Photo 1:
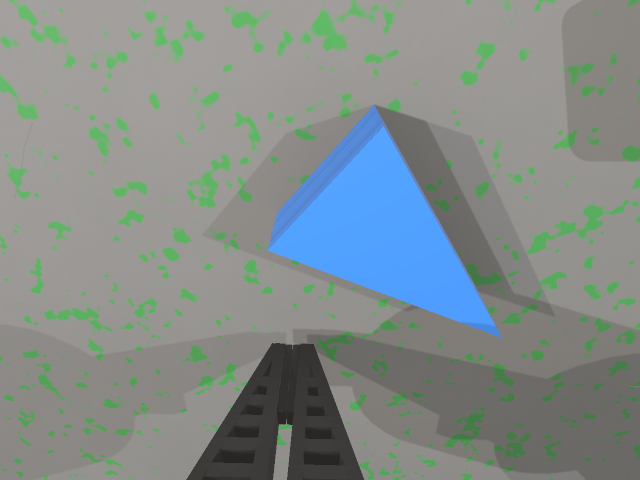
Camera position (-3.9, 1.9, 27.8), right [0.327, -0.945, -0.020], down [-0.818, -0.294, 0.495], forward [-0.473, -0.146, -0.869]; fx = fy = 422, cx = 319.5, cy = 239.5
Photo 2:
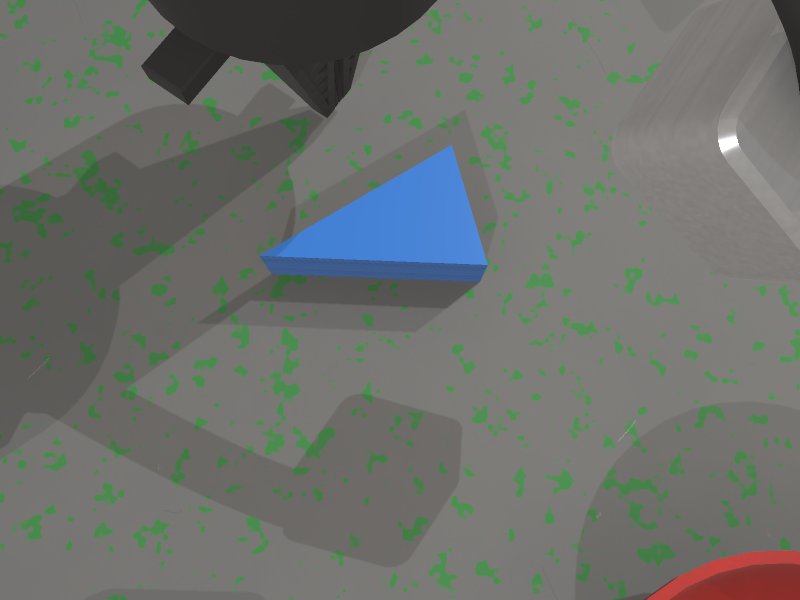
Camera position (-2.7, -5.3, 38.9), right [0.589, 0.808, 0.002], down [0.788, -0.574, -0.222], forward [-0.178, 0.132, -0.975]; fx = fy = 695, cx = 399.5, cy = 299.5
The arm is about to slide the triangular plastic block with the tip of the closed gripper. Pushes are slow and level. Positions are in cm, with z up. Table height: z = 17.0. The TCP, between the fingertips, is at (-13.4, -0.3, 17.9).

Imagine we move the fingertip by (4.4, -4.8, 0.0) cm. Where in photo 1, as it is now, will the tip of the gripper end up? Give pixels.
(499, 285)

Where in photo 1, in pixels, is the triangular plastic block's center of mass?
(384, 227)

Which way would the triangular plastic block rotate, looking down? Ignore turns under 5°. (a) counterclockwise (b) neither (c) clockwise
a

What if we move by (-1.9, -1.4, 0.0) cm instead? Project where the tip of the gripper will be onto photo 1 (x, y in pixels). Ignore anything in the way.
(316, 399)

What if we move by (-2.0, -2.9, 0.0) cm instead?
(354, 412)
